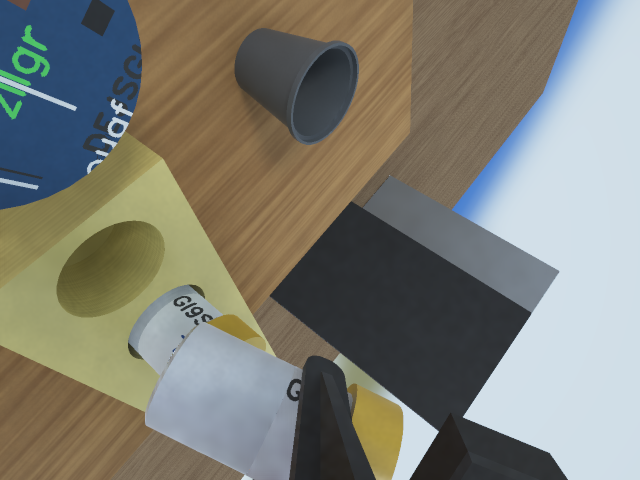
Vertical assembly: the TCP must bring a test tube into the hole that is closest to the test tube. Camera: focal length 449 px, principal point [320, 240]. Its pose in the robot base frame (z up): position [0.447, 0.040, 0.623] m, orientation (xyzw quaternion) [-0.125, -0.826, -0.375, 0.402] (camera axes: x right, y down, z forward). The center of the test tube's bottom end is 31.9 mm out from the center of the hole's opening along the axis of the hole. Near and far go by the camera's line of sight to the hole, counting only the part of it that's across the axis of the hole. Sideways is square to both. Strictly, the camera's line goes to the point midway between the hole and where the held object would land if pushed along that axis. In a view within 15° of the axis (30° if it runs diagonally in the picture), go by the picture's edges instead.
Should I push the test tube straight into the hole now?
Not yet. Tilt the test tube's rear end 17° toward the bottom of the picture and 17° toward the viewer, pivoting on its leading end. Move the test tube 8 mm toward the top of the picture and 6 mm toward the viewer. Then guide it straight in.
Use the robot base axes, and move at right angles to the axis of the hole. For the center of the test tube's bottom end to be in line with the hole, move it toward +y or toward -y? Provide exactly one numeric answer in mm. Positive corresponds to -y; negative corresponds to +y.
8
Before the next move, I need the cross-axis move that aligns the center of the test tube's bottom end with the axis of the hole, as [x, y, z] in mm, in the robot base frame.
[-5.8, -8.1, 0.0]
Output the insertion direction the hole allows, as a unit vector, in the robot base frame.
[0.00, 0.00, -1.00]
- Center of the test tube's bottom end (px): [174, 370]
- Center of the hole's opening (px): [115, 270]
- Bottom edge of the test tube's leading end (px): [146, 418]
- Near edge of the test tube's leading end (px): [168, 360]
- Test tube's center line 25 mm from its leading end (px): [261, 413]
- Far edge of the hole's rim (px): [139, 295]
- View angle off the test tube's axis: 80°
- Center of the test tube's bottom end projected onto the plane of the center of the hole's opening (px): [103, 299]
